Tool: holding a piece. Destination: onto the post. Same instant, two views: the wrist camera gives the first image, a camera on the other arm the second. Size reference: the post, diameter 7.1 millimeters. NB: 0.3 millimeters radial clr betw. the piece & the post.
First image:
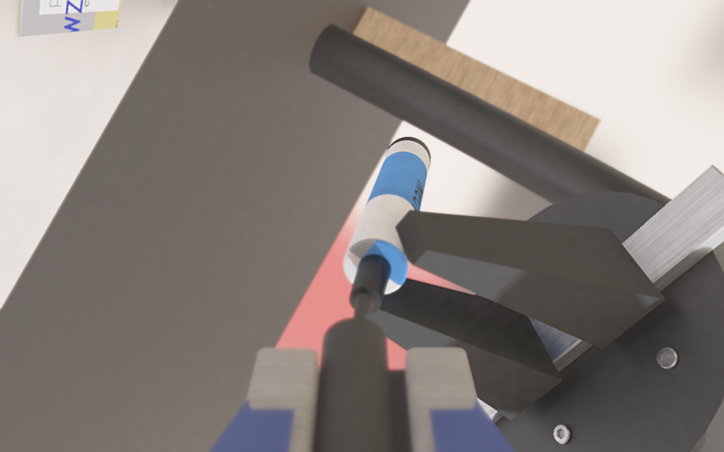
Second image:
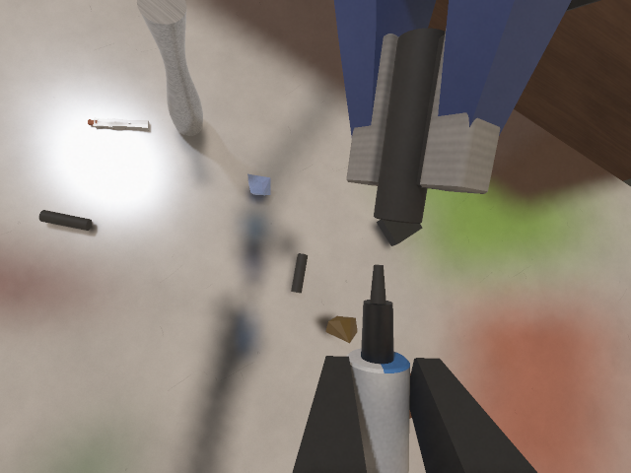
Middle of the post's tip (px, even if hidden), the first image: (357, 326)
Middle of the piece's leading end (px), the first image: (354, 342)
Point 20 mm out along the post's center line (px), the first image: (333, 406)
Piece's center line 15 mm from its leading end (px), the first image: (353, 411)
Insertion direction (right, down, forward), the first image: [0.17, -0.45, 0.88]
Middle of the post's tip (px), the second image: (378, 265)
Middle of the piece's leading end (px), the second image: (397, 220)
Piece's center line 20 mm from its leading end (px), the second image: (410, 127)
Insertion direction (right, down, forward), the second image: [-0.01, 1.00, 0.00]
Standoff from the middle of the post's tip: 9.9 mm
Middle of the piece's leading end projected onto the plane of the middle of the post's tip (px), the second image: (396, 264)
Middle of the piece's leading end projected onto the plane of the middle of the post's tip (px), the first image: (365, 307)

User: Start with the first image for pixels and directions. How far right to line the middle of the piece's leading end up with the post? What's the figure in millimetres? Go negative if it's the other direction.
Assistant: -0.4

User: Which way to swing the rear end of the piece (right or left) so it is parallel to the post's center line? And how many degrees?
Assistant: 9.8 degrees left

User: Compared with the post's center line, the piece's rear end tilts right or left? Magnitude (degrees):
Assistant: 9.8 degrees right

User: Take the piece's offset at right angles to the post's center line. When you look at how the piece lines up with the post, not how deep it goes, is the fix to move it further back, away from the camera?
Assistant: Yes

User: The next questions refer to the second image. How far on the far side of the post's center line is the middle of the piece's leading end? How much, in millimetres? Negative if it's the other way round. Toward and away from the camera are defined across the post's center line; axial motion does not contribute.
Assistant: 2.2
